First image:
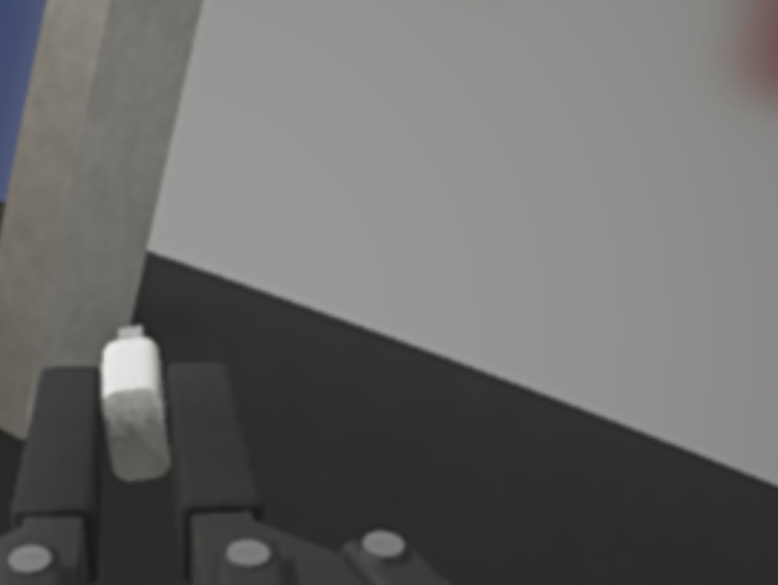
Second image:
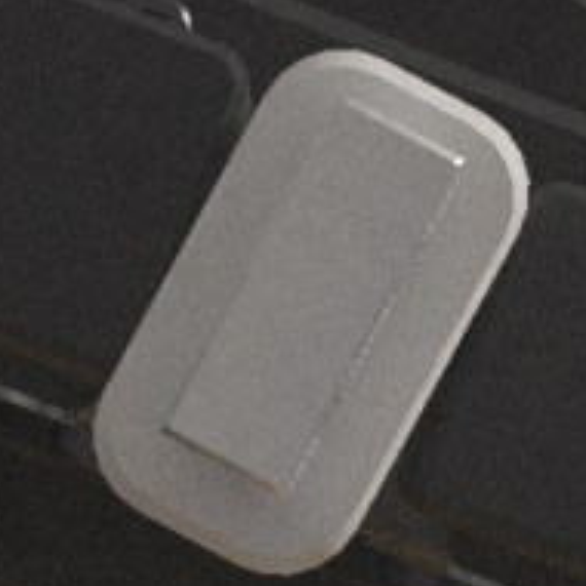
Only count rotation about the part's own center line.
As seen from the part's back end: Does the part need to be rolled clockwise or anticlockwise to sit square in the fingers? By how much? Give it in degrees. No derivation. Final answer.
Clockwise, 7°
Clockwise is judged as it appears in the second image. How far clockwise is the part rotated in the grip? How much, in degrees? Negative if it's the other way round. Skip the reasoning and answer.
7
